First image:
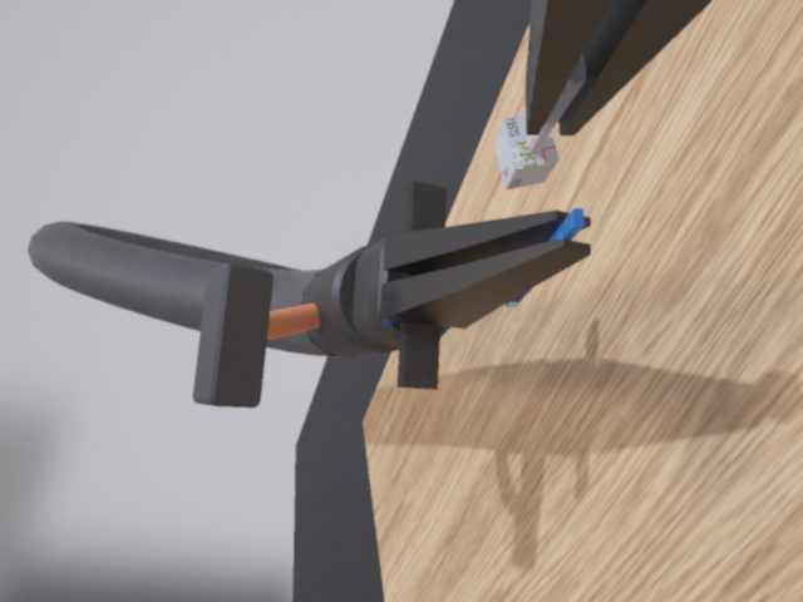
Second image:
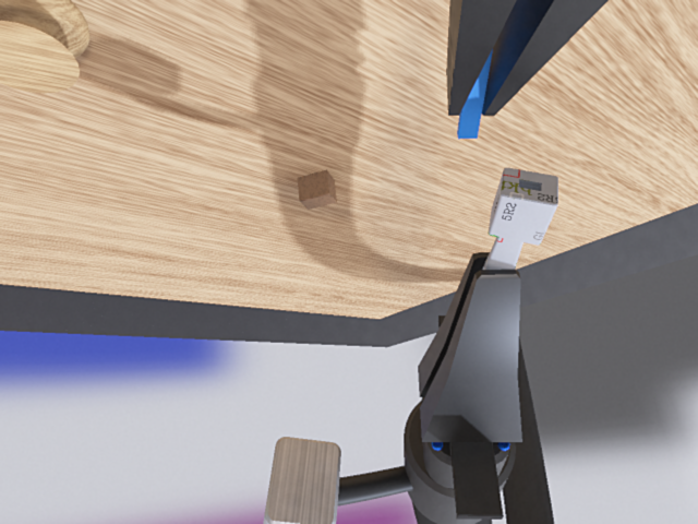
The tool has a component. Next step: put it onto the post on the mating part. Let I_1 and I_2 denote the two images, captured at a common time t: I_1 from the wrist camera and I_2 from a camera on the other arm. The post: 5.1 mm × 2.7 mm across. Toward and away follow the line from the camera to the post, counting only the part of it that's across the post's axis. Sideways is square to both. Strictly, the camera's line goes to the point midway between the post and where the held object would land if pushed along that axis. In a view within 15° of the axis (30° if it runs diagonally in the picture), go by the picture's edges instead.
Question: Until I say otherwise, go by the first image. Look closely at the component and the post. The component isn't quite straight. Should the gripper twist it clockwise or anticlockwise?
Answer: clockwise
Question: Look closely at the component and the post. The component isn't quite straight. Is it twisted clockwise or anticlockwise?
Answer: anticlockwise
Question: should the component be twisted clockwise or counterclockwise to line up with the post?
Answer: clockwise
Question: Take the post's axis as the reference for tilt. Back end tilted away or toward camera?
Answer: toward
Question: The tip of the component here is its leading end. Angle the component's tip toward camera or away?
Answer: toward
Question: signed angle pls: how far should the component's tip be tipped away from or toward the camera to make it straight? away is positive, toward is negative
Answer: -3°
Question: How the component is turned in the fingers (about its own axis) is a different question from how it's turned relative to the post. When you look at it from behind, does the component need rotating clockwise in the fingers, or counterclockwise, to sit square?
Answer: clockwise
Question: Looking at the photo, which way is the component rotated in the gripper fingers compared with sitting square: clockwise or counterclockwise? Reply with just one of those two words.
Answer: counterclockwise
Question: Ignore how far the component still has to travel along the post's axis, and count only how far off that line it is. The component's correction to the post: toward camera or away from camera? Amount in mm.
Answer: Toward camera, 3.8 mm.
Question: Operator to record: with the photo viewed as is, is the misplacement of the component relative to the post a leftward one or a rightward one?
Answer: Leftward
